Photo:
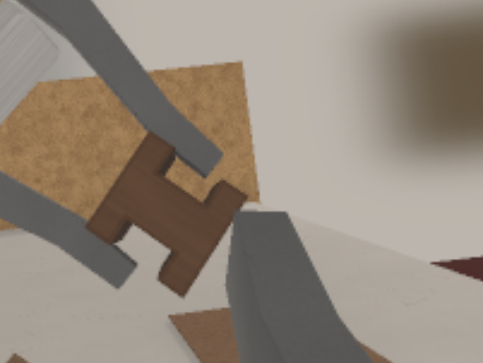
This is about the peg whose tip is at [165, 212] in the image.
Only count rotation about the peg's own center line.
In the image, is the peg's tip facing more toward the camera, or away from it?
Toward
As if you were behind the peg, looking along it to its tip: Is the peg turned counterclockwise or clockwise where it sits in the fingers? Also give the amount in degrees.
Clockwise, 5 deg
